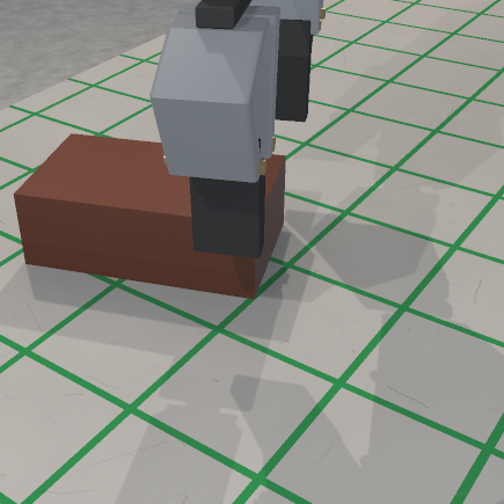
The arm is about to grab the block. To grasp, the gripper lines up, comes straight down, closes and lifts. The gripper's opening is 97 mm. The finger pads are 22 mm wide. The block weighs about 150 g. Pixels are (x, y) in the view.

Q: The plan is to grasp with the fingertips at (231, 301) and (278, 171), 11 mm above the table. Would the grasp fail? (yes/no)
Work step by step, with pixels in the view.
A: Way in: clear.
The fingers overlap it by 22 mm from their tips.
Width at the pads: 54 mm
Once gripped, the pads press on it head-on.
Weight: about 150 g
Center of mass: (155, 209), 42 mm horizontally from the middle of where it's gripped
The pads can hold that.
Answer: no
